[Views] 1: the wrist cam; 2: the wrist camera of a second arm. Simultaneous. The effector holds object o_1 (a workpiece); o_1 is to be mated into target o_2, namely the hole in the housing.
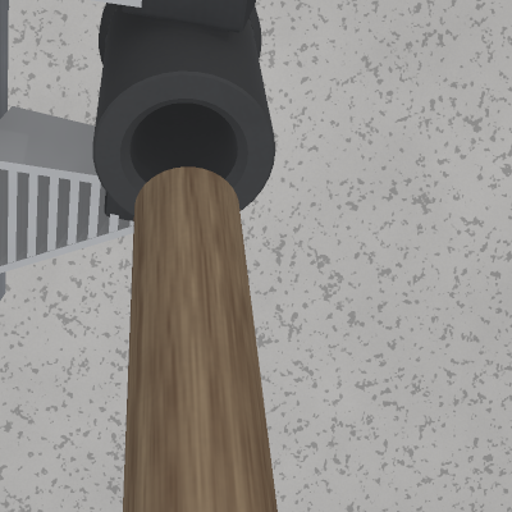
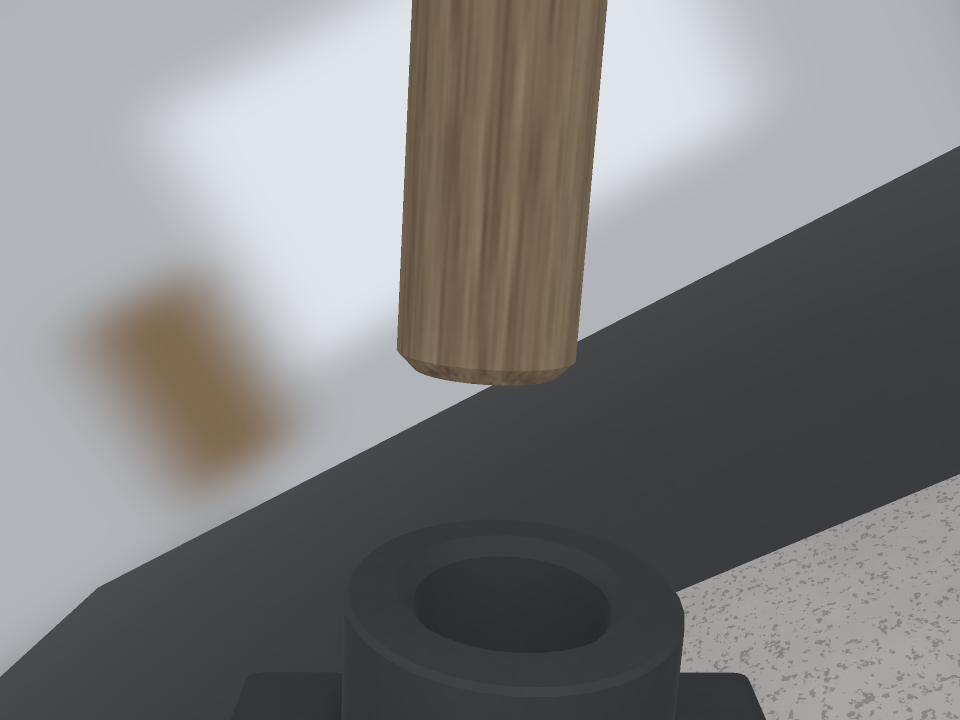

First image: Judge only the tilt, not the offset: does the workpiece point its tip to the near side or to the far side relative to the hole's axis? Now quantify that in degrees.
1.0 degrees to the near side

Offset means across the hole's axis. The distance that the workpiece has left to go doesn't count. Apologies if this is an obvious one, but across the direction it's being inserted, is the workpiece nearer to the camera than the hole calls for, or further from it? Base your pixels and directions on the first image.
nearer
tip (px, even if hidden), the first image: (186, 205)
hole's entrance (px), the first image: (184, 155)
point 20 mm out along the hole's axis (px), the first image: (186, 235)
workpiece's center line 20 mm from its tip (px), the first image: (191, 308)
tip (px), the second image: (485, 370)
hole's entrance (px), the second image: (512, 584)
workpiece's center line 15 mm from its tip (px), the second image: (498, 167)
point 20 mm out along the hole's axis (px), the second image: (527, 341)
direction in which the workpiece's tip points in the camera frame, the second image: [-0.06, 0.98, 0.17]
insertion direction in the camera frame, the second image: [-0.05, 0.98, 0.18]
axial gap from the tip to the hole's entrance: 18 mm
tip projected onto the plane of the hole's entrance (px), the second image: (474, 585)
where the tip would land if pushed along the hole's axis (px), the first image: (184, 137)
